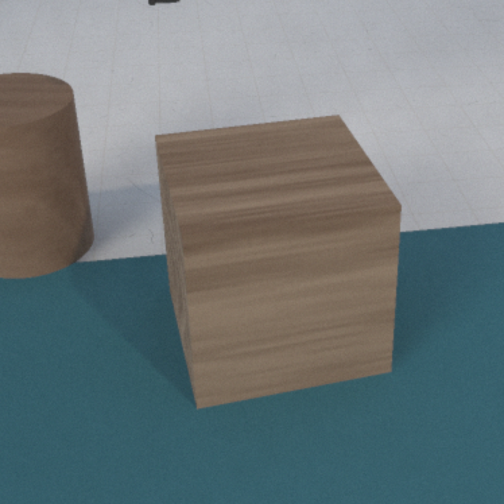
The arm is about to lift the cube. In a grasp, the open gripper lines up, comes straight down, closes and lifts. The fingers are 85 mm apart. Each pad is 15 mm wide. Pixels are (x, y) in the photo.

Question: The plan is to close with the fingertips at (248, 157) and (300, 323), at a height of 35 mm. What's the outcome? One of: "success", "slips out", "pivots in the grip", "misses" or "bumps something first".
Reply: success
